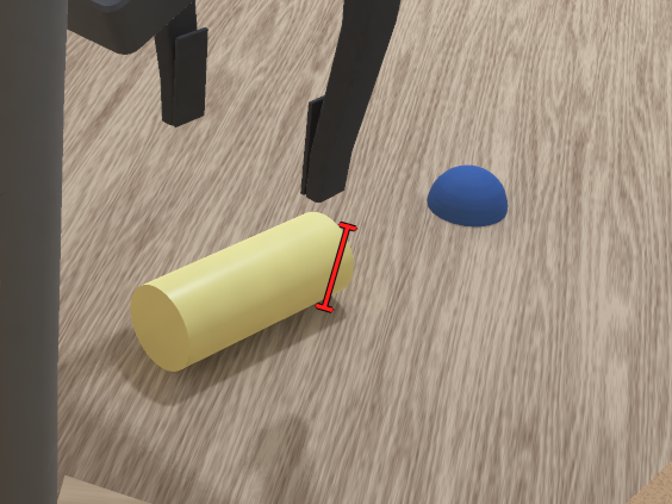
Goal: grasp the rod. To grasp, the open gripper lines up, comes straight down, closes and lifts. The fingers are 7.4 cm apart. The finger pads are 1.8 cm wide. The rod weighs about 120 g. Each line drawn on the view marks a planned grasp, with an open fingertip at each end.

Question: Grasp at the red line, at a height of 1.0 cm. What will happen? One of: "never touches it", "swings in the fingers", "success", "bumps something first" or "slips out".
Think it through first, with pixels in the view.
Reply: Open fingertips: (324, 307) and (347, 226)
Way in: a finger hits the rod at (309, 266).
Answer: bumps something first
